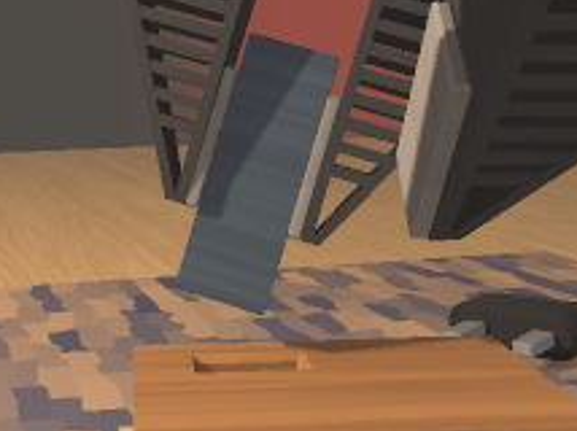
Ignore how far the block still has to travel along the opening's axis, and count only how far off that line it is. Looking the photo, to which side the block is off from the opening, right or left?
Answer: Left
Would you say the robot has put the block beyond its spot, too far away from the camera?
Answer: Yes
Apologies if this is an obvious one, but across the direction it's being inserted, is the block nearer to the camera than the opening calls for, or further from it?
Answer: further
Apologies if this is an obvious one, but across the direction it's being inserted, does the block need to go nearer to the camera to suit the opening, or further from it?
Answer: nearer
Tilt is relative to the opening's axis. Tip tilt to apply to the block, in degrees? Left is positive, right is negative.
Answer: -18°
